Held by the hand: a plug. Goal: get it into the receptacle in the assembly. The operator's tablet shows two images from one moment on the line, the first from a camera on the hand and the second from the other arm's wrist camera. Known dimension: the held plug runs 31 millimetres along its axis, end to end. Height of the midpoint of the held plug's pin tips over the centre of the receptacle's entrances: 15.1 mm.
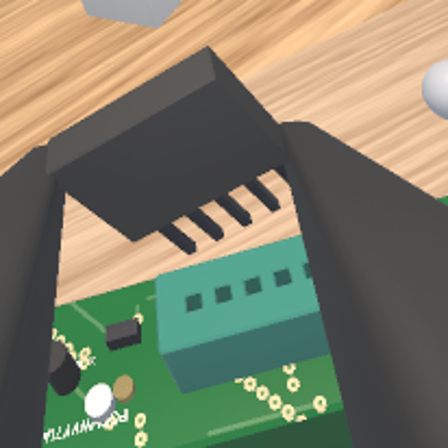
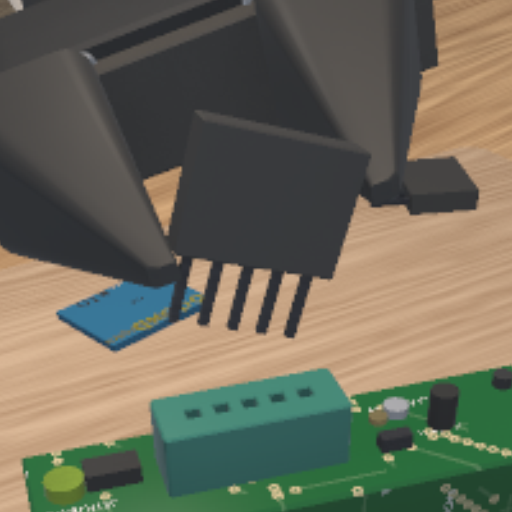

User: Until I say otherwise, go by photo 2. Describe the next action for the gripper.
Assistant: Swing the plug's tail end 16° left and 9° to the near side, pivoting on its lower end. Move the plug 3 mm right and 1 mm to the far side. Then guide it straight in.
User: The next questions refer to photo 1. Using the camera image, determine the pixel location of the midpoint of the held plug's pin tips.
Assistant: (247, 220)
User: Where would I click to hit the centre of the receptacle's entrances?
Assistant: (252, 284)
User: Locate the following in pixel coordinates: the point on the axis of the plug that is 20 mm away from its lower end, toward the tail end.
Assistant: (174, 154)
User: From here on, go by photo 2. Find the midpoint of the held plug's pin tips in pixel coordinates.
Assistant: (231, 328)
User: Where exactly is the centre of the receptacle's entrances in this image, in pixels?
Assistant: (249, 402)
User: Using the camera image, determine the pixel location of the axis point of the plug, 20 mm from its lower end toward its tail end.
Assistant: (264, 207)
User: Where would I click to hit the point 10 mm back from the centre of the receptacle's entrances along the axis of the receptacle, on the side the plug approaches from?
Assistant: (248, 352)
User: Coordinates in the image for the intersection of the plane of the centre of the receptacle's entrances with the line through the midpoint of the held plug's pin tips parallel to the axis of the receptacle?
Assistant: (234, 405)
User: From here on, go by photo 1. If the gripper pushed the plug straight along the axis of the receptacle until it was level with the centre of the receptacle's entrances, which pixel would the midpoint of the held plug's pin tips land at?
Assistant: (268, 279)
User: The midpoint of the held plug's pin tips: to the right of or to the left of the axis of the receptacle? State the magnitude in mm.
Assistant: 3 mm right
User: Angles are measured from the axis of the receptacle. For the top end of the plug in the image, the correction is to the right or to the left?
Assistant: right
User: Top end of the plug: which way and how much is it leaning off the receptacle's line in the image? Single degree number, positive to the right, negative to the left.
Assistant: -19°
